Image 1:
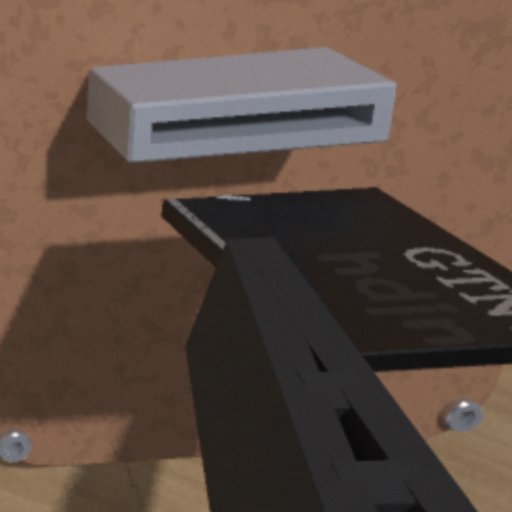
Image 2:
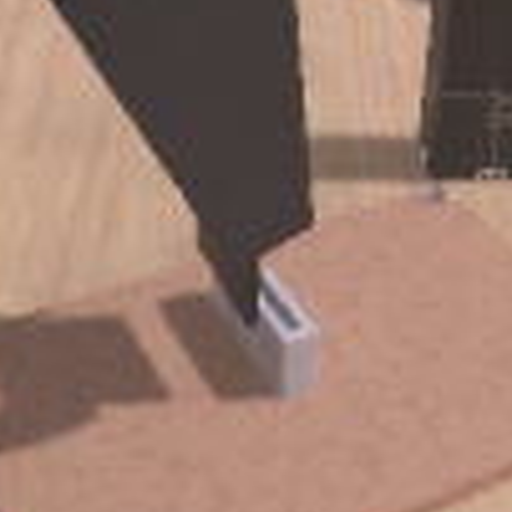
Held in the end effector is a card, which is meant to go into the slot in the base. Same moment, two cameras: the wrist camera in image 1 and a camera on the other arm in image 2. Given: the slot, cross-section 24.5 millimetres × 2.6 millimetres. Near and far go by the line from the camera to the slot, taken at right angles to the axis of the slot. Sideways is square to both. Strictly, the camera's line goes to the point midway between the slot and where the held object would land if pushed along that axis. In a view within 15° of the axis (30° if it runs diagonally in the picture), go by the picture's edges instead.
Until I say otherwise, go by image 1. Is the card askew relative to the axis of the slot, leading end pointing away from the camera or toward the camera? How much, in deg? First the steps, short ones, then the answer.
Leading end at (267,201)
30 mm back along its center line: (458,344)
If it were straight, that would be at (443,347)
The difference has a component of 8.7 px away from the camera
At about 9.75 px/mm, that's 8.7 / 9.75 = 0.9 mm
Its rear end leans asin(0.9 / 30) = 2° that way, so its leading end points toward the camera
Final answer: 2 degrees toward
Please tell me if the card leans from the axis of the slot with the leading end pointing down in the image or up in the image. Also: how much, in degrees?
2 degrees down
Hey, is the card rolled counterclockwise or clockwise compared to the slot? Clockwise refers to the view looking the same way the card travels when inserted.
clockwise
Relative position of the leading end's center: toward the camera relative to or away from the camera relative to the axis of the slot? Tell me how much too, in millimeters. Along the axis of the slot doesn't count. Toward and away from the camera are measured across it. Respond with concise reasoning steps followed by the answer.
Image 1: leading end at (267,201), slot at (261,124)
Image 2: leading end at (224,282), slot at (263,287)
Let g be the gap along the axis, d the offset away from image 1's camera, and s the offset downward in image 1
s ≈ 6.2 mm
In image 1 it looks 5.9 mm out along the axis: 0.56 g + 0.83 d - 0.03 s = 5.9
In image 2 it looks 0.7 mm out along the axis: 0.76 g - 0.64 d + 0.14 s = 0.7
Solving: g = 3.8 mm, d = 4.8 mm
Final answer: 4.8 mm away
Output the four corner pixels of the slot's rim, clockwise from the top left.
(151,122), (374,103), (371,125), (150,144)
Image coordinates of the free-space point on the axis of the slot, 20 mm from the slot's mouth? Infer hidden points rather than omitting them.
(366,198)
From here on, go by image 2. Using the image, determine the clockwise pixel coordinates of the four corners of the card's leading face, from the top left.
(194,243), (204,240), (257,325), (246,328)
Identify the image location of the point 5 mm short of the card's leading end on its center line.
(225,261)
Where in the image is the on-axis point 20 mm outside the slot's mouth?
(265,200)
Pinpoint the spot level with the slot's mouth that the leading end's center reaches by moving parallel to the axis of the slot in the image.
(224,298)
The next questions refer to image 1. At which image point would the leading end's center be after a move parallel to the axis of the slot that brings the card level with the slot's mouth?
(250,187)
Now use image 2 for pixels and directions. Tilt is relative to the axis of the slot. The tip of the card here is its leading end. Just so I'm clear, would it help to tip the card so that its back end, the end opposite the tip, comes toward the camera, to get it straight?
No
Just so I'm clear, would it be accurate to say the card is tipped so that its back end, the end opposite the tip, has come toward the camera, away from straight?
Yes
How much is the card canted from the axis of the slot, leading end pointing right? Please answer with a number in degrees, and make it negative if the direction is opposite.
-1
